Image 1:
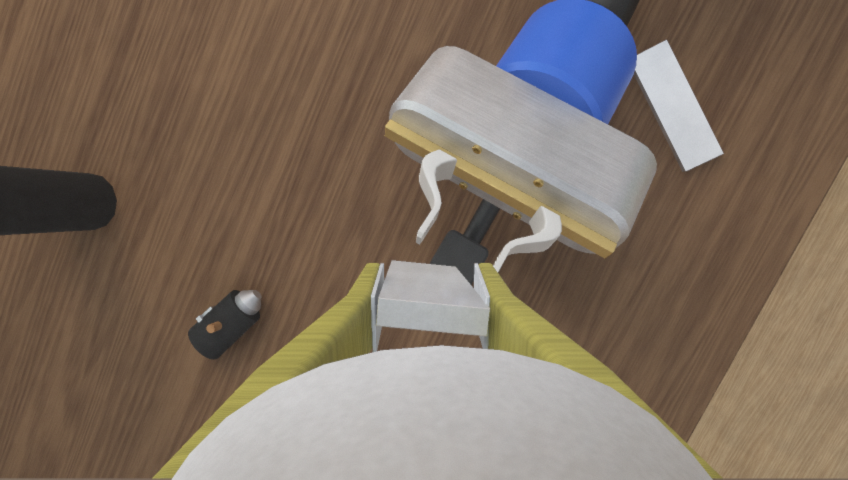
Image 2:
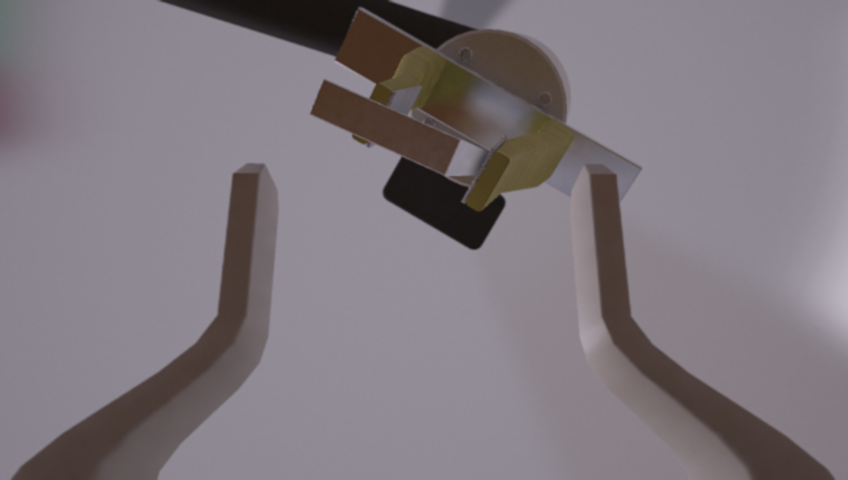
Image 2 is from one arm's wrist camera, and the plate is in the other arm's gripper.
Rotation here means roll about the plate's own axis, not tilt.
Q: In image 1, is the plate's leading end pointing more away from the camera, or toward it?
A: Away
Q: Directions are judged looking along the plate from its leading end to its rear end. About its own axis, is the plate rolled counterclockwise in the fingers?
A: Yes
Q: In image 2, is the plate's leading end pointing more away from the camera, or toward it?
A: Toward
